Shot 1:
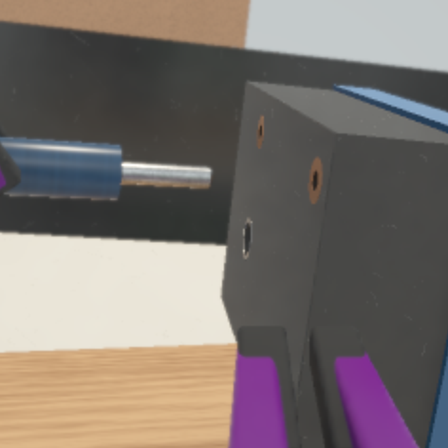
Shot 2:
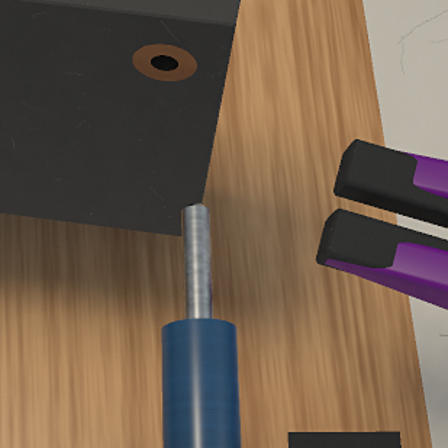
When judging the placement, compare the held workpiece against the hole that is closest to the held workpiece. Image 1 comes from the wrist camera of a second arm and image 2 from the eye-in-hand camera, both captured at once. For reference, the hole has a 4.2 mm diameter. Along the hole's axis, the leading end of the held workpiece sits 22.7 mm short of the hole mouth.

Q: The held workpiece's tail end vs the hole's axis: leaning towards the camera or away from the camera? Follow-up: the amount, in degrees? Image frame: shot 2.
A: 0°
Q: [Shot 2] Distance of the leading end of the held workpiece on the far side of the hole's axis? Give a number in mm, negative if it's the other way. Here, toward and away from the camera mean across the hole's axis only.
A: -0.3
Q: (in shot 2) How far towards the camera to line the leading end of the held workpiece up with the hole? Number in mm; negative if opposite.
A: -0.3
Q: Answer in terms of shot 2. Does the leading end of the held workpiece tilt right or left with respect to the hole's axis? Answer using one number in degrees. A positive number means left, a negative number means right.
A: 8
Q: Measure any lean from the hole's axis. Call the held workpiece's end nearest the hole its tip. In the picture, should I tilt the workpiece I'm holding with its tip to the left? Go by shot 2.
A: No
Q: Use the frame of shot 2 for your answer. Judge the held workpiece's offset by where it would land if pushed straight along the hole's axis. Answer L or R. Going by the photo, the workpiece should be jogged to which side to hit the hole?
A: L
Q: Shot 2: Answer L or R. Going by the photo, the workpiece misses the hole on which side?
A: R
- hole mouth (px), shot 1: [315, 180]
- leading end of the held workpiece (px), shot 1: [211, 178]
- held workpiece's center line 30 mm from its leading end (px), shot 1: [51, 168]
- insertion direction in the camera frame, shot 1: [0.98, 0.08, 0.17]
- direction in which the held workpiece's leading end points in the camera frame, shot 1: [0.95, 0.04, 0.30]
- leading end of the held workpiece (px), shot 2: [195, 207]
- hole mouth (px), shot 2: [164, 63]
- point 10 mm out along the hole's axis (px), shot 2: [155, 122]
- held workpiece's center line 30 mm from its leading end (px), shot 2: [201, 417]
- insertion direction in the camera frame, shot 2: [0.14, -0.94, 0.32]
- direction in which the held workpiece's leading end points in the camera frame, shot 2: [0.00, -0.94, 0.33]
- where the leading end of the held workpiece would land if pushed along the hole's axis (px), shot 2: [213, 68]
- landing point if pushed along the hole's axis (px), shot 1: [324, 187]
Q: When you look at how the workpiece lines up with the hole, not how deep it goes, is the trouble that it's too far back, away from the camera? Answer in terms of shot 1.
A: No
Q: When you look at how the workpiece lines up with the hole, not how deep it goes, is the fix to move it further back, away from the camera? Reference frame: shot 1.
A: Yes
